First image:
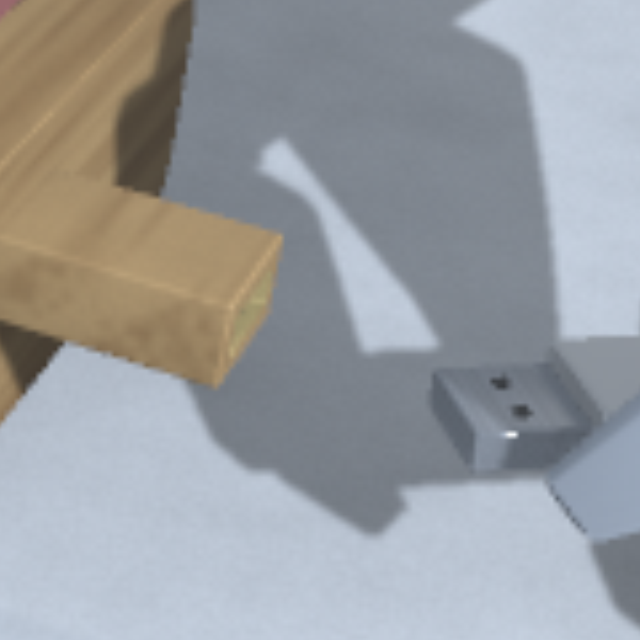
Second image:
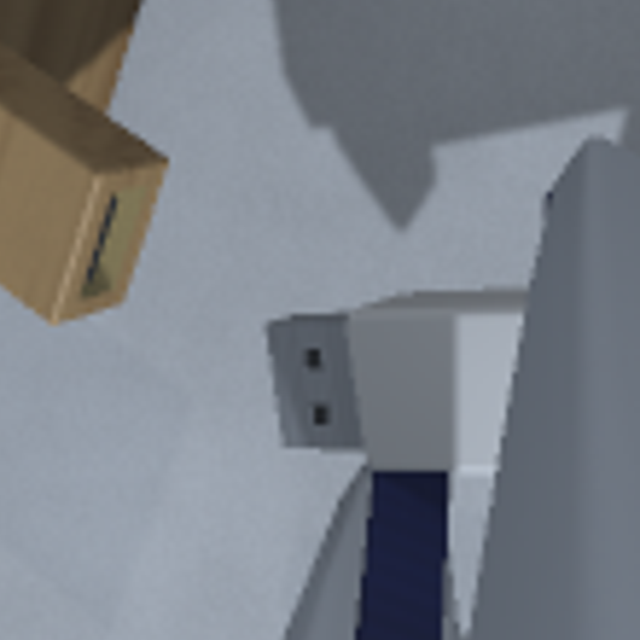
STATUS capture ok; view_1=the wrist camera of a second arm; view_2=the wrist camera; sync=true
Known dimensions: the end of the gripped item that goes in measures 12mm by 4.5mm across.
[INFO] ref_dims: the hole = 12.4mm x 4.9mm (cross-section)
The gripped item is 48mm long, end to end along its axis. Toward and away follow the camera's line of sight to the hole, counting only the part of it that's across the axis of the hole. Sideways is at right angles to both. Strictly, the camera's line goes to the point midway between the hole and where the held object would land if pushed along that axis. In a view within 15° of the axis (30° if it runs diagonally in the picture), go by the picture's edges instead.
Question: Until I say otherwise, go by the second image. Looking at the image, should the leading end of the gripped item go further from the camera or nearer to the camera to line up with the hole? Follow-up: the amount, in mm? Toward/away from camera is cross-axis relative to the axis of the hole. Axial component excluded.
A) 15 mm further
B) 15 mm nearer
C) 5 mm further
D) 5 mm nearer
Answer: D

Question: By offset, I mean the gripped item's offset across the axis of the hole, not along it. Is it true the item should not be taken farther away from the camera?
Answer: Yes

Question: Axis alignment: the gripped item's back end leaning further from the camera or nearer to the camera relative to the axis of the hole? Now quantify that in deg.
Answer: 23 degrees nearer

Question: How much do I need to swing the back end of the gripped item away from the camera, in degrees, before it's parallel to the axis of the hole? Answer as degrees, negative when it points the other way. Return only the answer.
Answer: 23

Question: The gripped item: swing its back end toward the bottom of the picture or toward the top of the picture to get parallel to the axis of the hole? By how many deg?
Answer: 26 degrees down

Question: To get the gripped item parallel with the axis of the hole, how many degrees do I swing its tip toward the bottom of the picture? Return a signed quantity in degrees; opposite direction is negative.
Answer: -26

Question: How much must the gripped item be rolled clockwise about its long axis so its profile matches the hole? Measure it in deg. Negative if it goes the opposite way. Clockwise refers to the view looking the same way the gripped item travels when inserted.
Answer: 0
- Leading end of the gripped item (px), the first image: (451, 419)
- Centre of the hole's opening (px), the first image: (251, 310)
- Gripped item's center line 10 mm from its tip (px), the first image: (549, 414)
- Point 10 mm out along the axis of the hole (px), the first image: (348, 340)
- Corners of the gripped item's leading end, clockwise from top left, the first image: (433, 367), (477, 434), (470, 473), (426, 406)
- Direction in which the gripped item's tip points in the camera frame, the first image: [-0.99, 0.04, -0.12]
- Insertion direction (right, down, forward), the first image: [-0.89, -0.28, 0.36]
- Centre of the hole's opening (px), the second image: (113, 243)
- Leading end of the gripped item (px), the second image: (288, 380)
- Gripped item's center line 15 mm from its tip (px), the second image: (410, 379)
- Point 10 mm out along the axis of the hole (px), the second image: (185, 295)
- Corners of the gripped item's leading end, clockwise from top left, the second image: (262, 323), (294, 313), (312, 436), (281, 449)
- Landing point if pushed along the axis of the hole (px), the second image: (128, 263)
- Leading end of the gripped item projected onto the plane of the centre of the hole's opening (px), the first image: (236, 353)

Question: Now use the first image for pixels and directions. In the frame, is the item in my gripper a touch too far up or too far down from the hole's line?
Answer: down

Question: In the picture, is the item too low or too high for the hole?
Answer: It's too low in the picture.

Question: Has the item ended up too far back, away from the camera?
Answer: No

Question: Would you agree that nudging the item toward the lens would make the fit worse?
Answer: Yes
